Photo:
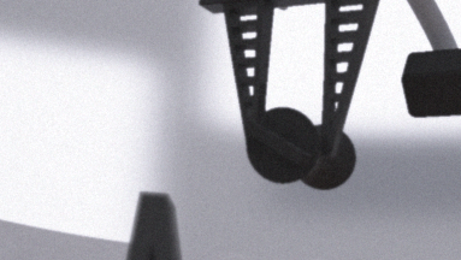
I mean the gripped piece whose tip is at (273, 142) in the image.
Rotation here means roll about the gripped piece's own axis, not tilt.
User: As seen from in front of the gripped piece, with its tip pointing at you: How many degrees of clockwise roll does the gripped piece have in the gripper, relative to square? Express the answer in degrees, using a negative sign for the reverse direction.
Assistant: 28
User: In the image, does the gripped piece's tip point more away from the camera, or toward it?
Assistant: Toward
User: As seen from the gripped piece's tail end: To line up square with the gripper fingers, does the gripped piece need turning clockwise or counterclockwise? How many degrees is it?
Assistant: Clockwise, 28°
